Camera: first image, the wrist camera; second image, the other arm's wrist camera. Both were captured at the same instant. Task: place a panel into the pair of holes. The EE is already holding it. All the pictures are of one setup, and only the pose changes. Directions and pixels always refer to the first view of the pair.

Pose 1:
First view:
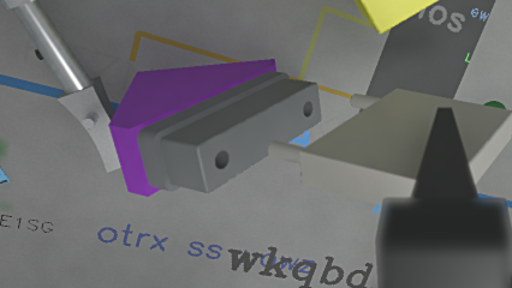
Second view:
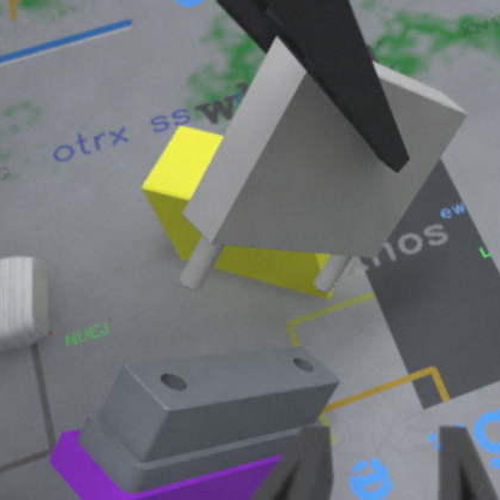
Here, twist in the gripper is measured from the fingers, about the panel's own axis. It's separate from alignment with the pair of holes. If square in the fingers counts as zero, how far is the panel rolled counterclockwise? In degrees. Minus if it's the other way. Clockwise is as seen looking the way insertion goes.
0.0
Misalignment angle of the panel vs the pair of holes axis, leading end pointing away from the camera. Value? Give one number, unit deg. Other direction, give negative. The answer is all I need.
-1.6
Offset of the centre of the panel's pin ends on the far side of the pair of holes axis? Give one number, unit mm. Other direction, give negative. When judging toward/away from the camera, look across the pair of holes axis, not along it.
-3.5
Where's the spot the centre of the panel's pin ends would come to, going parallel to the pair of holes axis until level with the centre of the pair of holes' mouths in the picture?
(265, 112)

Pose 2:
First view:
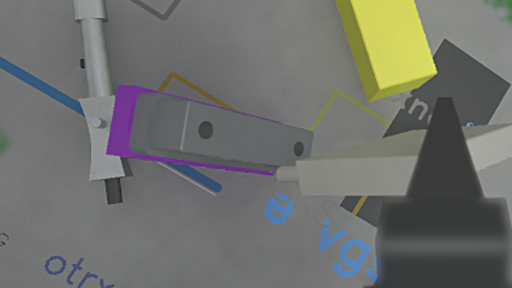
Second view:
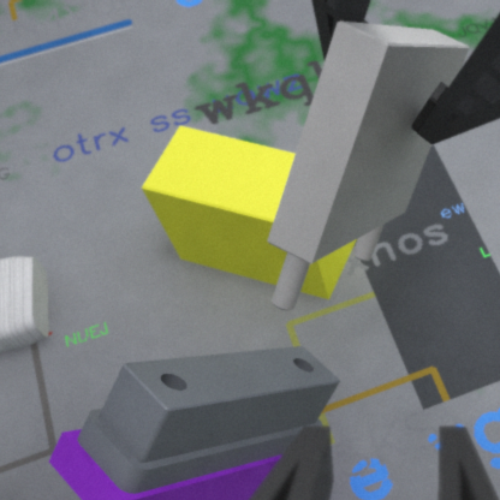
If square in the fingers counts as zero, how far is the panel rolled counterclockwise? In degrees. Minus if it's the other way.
-10.8
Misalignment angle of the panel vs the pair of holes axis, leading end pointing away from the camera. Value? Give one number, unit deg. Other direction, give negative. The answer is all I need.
+6.8
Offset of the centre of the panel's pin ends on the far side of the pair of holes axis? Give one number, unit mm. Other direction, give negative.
+4.4
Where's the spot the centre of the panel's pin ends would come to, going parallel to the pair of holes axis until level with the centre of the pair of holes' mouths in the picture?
(264, 153)

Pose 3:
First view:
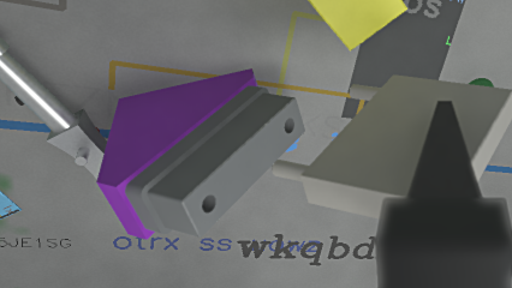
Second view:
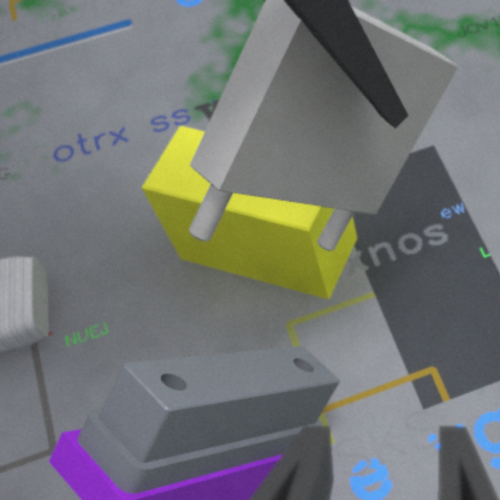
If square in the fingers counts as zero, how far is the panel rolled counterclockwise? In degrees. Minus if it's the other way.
+12.8
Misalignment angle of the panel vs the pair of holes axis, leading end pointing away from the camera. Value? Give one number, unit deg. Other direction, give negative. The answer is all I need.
0.0
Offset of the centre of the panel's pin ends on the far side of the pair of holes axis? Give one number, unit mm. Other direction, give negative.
-6.2
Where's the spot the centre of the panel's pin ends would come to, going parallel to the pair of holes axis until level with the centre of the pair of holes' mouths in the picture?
(249, 114)

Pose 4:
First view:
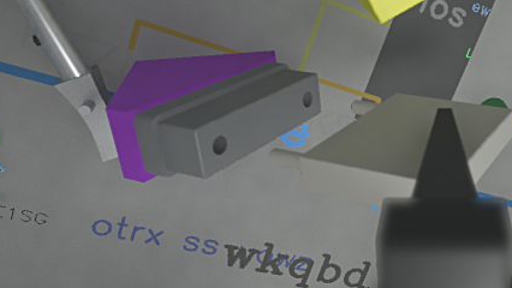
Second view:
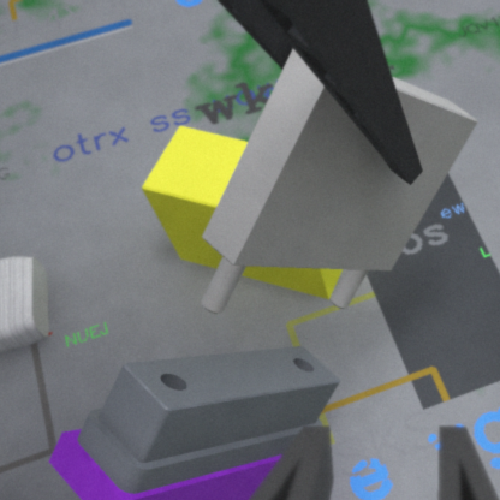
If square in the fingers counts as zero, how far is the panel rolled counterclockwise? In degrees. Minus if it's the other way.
0.0
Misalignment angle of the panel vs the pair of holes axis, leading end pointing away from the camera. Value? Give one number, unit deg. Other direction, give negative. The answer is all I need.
0.0
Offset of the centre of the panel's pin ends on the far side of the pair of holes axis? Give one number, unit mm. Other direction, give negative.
0.0
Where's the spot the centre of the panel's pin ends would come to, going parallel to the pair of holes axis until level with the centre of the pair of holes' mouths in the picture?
(268, 120)

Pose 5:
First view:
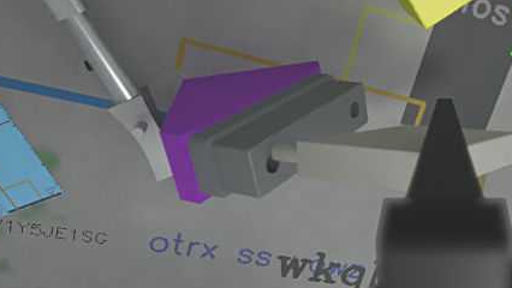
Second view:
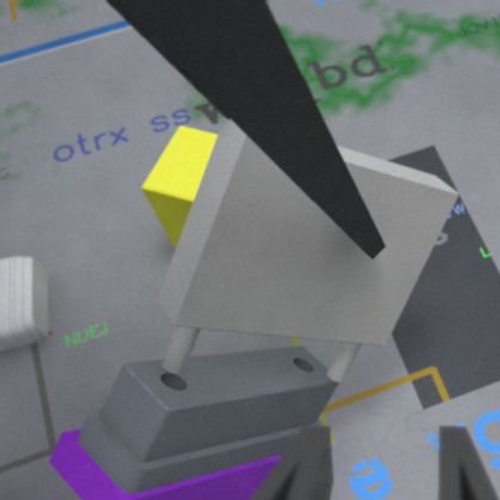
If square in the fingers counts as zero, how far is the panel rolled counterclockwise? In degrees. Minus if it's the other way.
-14.8
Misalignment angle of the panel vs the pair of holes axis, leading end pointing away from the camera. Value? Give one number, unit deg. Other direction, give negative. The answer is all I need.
+4.1
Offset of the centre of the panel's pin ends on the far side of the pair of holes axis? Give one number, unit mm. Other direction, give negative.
+2.2
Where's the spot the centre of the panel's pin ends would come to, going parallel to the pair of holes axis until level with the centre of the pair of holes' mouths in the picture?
(320, 143)

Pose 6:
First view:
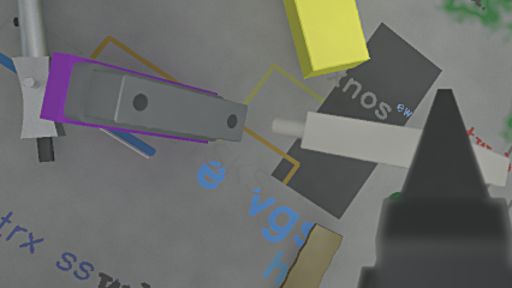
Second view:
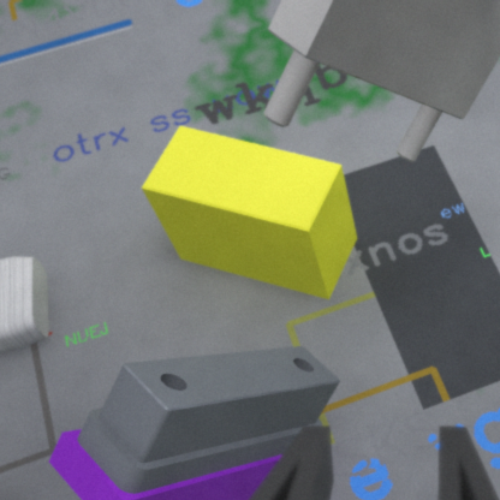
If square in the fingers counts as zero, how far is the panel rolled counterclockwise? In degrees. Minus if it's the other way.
-29.2
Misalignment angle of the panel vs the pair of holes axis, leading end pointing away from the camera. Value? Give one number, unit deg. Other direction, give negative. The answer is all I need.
0.0
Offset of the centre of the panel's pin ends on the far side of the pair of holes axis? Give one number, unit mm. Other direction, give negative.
-7.8
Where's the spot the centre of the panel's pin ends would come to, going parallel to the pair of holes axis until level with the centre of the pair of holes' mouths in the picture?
(174, 110)
